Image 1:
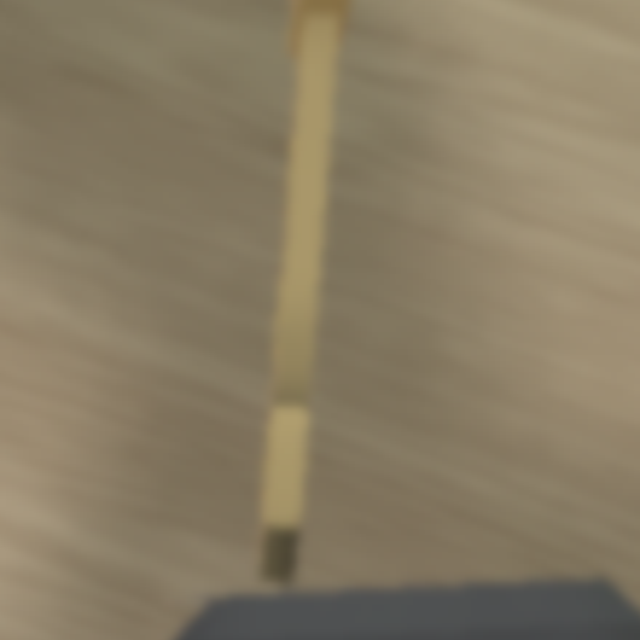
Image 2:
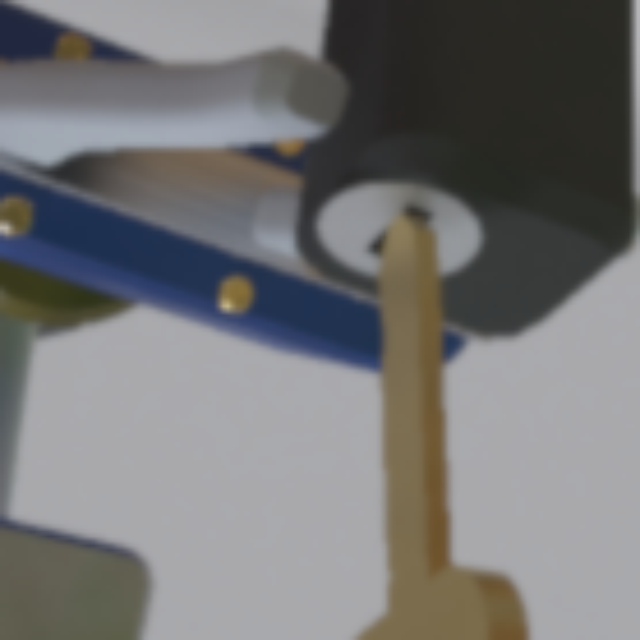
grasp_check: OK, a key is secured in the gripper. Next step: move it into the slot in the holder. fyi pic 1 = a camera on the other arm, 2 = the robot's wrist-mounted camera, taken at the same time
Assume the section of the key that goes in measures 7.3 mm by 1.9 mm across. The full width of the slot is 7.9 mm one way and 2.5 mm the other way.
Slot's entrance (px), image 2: (399, 232)
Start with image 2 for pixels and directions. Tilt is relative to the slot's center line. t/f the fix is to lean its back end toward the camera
true
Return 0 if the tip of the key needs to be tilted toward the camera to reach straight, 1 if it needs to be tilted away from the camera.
1
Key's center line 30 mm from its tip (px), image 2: (417, 581)
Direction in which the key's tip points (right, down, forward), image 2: [-0.01, -0.84, 0.54]
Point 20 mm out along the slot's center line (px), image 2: (378, 448)
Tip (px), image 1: (275, 583)
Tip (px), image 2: (405, 221)
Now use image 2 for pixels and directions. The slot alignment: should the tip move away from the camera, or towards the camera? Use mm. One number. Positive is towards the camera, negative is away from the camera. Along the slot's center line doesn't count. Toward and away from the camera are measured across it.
-2.7
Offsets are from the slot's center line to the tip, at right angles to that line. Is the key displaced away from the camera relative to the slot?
No
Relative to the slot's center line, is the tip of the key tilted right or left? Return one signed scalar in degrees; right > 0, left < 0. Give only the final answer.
-6
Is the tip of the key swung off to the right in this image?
No.
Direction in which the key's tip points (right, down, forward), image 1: [-0.08, 0.97, -0.25]
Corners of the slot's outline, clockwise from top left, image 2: (408, 203), (436, 213), (390, 260), (363, 250)
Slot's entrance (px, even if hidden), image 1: (288, 596)
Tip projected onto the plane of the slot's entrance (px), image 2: (406, 213)
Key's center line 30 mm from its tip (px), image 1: (316, 57)
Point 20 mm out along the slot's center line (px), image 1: (272, 230)
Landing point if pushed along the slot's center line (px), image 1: (275, 597)
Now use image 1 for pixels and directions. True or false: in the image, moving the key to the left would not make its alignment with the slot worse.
False
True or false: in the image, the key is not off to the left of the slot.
False
